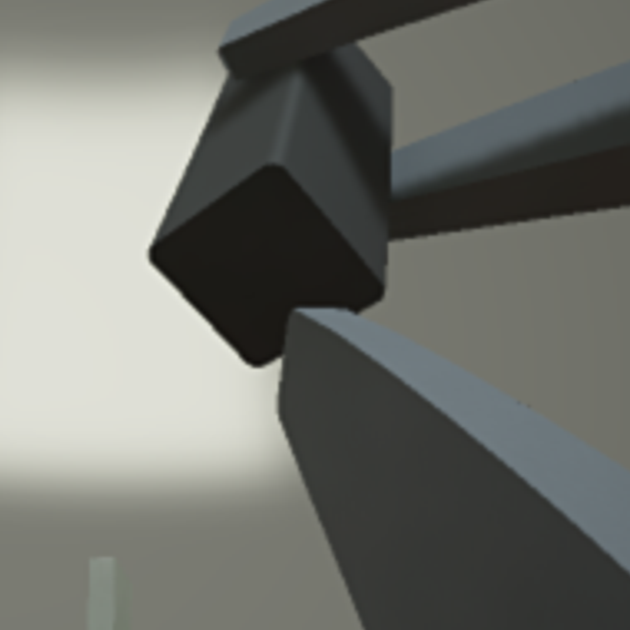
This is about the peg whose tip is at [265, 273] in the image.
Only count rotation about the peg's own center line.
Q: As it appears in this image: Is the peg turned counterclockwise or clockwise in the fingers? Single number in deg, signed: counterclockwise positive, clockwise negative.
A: 16
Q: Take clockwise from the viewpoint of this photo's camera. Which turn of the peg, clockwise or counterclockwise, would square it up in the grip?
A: Clockwise
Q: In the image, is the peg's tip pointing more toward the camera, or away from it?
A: Toward
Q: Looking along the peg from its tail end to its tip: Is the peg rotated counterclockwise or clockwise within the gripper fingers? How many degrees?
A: 16 degrees clockwise
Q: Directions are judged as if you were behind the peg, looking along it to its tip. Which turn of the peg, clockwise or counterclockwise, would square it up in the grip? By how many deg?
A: 16 degrees counterclockwise
